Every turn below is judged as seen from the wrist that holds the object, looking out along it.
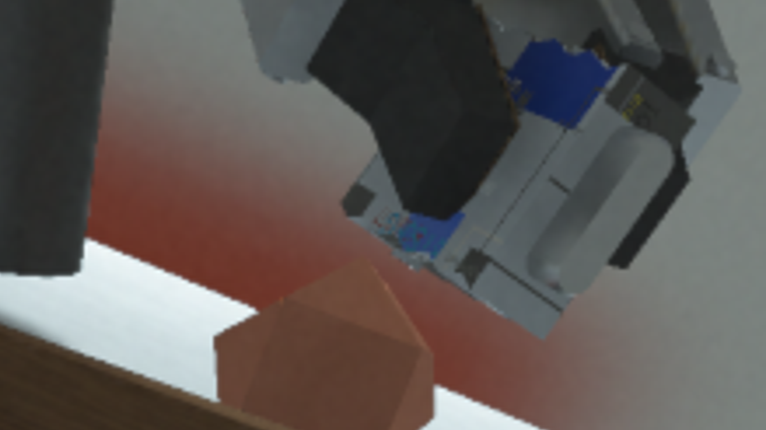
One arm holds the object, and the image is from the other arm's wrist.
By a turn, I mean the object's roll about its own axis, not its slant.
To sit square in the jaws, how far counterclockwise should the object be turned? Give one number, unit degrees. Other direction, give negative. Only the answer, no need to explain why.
-19
